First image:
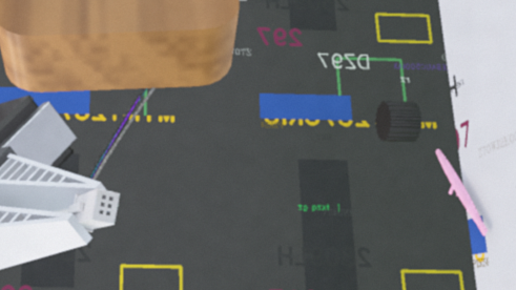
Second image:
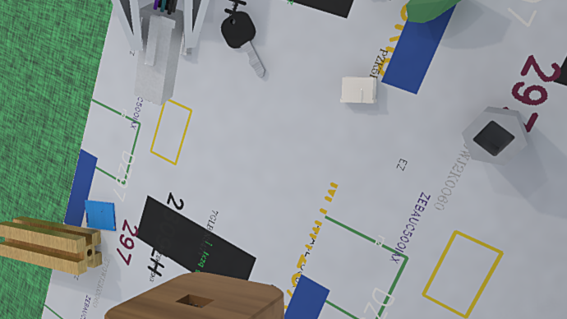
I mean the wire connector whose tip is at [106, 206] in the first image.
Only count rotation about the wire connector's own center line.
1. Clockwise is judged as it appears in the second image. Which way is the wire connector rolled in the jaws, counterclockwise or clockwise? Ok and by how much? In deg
Clockwise, 32°
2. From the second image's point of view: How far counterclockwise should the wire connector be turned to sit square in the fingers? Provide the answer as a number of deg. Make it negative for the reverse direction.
+32
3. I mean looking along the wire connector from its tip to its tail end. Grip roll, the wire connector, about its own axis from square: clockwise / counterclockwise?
Counterclockwise
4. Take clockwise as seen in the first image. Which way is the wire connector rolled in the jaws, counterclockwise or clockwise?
Counterclockwise
